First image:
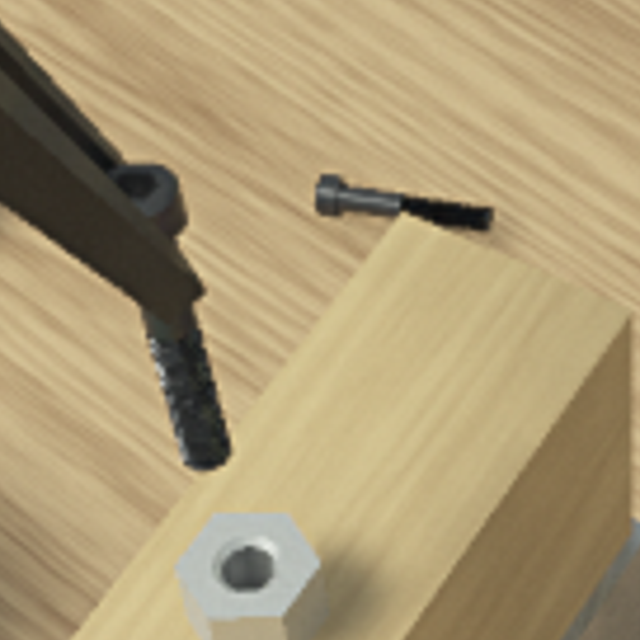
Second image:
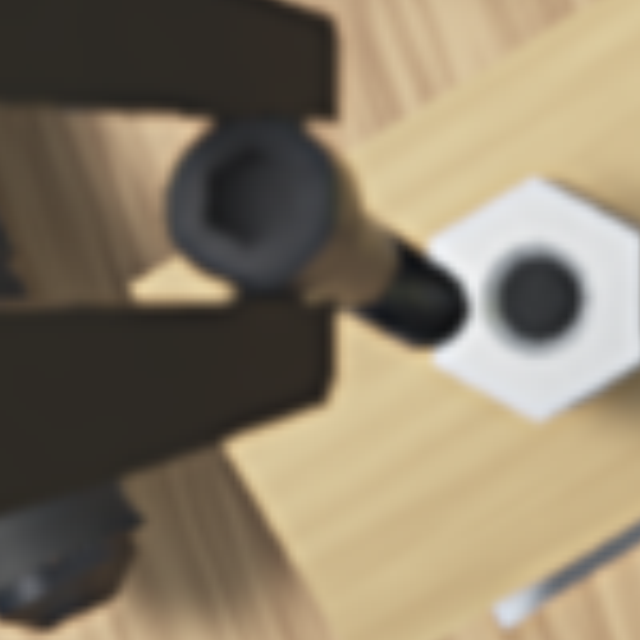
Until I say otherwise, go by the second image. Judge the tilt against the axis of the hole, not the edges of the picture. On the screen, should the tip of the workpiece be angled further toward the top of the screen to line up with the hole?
Yes

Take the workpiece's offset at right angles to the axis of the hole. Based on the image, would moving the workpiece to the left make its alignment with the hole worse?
Yes
